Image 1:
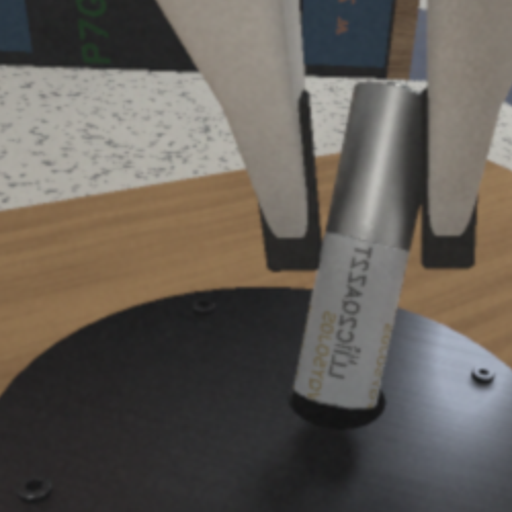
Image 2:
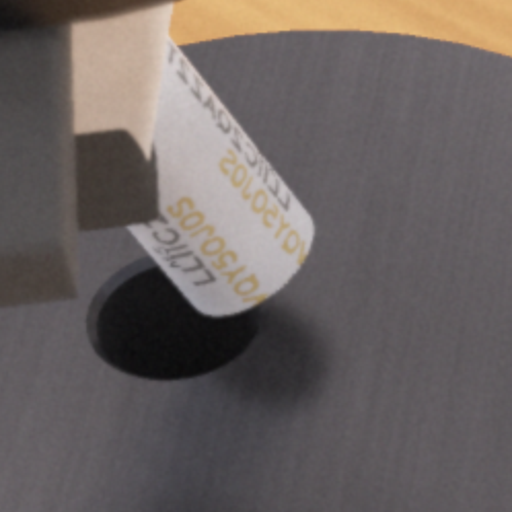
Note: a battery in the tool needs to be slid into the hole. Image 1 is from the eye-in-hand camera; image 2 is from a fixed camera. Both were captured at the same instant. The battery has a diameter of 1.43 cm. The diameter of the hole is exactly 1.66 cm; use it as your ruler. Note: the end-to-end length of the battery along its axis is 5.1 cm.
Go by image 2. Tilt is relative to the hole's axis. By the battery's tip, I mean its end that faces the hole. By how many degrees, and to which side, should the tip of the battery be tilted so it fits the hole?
25° to the left

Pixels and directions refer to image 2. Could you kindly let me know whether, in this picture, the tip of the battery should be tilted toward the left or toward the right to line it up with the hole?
The tip should be tilted toward the left.

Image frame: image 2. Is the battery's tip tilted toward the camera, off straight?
Yes.

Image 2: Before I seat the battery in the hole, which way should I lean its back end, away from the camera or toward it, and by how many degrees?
Toward the camera, by 9 degrees.

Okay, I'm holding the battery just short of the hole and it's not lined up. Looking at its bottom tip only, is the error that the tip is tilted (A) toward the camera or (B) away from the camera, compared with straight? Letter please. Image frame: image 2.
A

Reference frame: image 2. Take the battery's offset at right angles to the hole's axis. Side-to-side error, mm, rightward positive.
8.2 mm

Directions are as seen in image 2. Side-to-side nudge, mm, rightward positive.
-8.2 mm

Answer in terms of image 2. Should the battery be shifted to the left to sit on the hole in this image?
Yes
